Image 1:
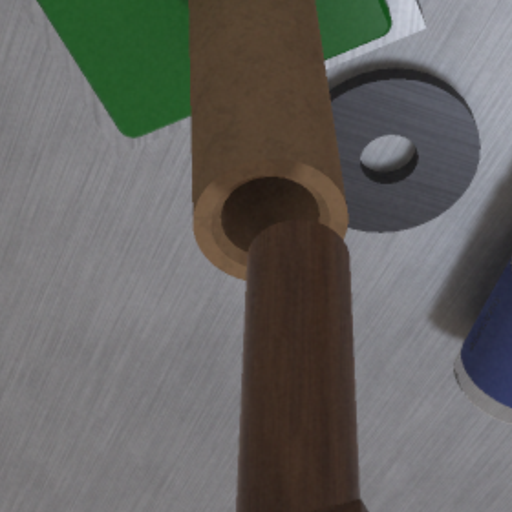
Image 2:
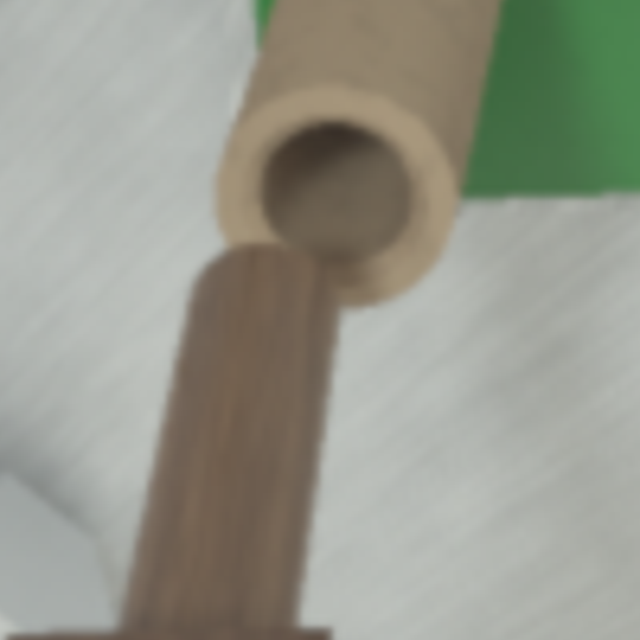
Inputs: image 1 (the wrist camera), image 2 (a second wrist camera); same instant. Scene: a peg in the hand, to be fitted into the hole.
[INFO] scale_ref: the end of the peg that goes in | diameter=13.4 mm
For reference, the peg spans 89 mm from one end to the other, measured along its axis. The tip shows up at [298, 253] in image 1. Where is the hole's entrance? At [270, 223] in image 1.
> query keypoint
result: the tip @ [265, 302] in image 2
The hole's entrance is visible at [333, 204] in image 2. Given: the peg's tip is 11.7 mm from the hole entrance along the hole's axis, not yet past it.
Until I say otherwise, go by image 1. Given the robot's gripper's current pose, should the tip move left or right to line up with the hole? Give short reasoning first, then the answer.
Tip at [298, 253], hole at [270, 223]
Gap along the axis ≈ 11.7 mm
Pushed straight in, it lands at [292, 200]
Its miss has a component of 24.1 px right
Scale that way ≈ 7.24 px/mm
Offset = 24.1 / 7.24 = 3.3 mm
Final answer: Left
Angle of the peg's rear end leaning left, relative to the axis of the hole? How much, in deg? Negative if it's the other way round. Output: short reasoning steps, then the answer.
Tip at [298, 253]
30 mm back along its center line: [298, 418]
If it were straight, that would be at [316, 418]
The difference has a component of 17.8 px left
At about 8.71 px/mm, that's 17.8 / 8.71 = 2.0 mm
Its rear end leans asin(2.0 / 30) = 4° that way, so its tip points right
Final answer: 4
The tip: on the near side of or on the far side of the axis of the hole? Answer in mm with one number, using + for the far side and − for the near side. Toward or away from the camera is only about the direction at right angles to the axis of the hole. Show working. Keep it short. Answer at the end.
Image 1: tip at [298, 253], hole at [270, 223]
Image 2: tip at [265, 302], hole at [333, 204]
Let g be the gap along the axis, d the offset away from image 1's camera, and s the offset to the right in image 1
s ≈ 3.3 mm
In image 1 it looks 4.2 mm out along the axis: 0.61 g + 0.79 d - 0.01 s = 4.2
In image 2 it looks 9.1 mm out along the axis: 0.51 g - 0.86 d - 0.01 s = 9.1
Solving: g = 11.7 mm, d = -3.7 mm
Final answer: -3.7
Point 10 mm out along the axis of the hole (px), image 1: [274, 269]
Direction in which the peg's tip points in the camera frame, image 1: [0.00, -0.73, 0.69]
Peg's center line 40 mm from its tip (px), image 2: [211, 611]
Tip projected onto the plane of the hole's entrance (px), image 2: [287, 230]
